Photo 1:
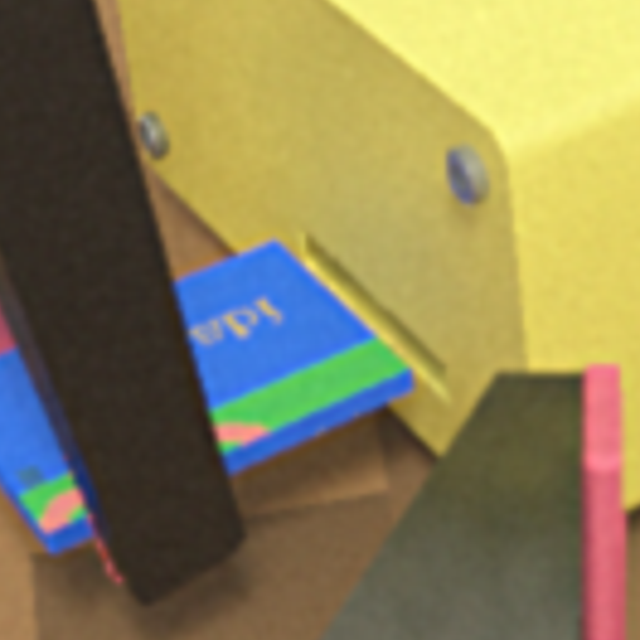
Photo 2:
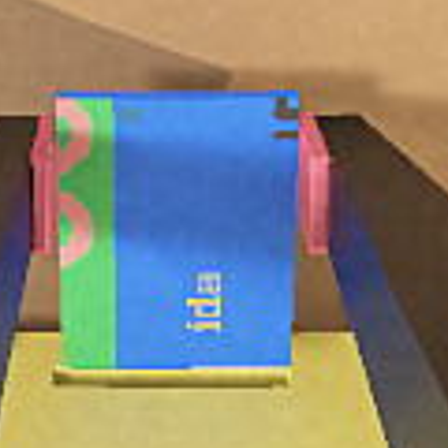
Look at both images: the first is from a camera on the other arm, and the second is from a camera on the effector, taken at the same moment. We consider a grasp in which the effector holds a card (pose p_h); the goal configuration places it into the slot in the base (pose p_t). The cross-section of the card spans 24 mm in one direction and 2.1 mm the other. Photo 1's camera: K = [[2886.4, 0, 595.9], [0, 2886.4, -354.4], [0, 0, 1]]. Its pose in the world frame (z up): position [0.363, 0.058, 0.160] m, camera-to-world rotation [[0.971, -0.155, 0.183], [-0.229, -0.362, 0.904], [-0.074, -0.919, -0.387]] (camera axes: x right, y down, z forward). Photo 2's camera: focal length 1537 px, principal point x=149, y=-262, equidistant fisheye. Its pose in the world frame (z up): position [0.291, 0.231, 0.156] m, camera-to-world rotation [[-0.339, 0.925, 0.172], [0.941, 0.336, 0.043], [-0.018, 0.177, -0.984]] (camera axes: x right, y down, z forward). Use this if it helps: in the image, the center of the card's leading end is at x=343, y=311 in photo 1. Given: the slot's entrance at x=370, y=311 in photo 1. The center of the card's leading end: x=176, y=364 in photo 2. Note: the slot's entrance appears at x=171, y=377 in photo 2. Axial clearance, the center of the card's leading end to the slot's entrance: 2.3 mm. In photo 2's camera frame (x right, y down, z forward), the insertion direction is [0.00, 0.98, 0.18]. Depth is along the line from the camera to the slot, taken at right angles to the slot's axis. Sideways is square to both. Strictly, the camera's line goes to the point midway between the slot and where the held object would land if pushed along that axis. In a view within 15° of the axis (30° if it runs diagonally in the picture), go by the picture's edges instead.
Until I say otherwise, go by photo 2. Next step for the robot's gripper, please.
Move the card 1 mm left and 1 mm away from the camera. Then slide it straight in.
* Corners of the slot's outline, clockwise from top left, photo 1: x=299, y=229, x=443, y=367, x=447, y=399, x=303, y=259
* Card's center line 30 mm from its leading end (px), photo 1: x=12, y=455
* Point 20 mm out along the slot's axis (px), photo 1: x=156, y=404
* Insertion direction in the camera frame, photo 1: [0.83, -0.27, 0.48]
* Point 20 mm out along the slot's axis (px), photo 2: x=172, y=218
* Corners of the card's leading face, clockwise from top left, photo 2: x=64, y=359, x=288, y=357, x=290, y=367, x=63, y=369
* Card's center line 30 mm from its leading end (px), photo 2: x=178, y=113
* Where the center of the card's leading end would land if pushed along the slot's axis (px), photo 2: x=176, y=381
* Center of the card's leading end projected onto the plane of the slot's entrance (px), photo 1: x=366, y=301
